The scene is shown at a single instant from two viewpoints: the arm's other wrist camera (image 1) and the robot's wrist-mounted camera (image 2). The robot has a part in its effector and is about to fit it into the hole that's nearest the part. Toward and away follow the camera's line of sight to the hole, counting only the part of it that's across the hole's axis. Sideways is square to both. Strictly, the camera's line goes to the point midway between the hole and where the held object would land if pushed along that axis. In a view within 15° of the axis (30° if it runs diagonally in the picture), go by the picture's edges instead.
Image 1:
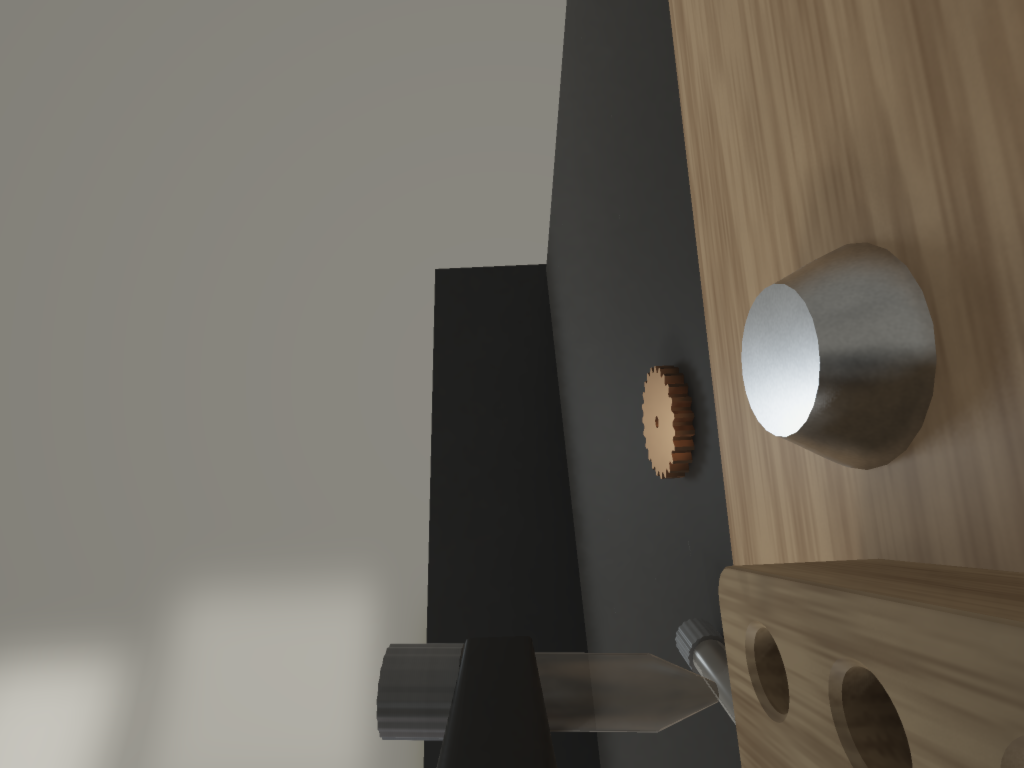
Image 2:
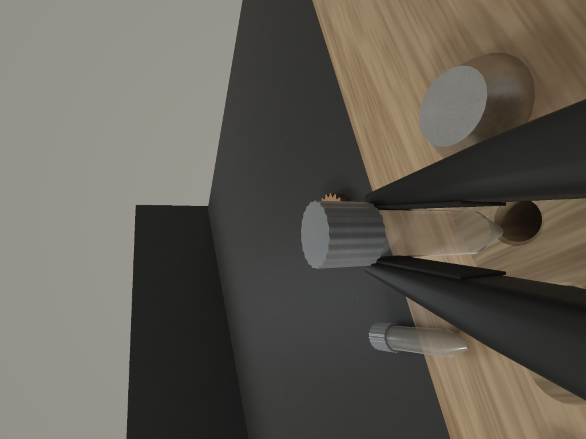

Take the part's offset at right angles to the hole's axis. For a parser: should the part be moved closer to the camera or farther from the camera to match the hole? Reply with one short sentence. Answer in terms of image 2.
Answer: It should be moved farther from the camera.
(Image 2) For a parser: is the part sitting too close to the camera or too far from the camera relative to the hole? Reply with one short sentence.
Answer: It is too close to the camera.
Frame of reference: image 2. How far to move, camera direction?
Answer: 0.7 mm away from the camera.
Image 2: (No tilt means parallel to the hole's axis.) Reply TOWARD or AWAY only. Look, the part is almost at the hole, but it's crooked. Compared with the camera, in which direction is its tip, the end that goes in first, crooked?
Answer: TOWARD
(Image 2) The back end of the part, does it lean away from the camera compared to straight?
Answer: Yes
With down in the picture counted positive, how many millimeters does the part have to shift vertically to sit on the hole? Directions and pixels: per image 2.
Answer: -3.5 mm
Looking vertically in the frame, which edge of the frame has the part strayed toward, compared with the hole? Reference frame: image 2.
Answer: The bottom edge
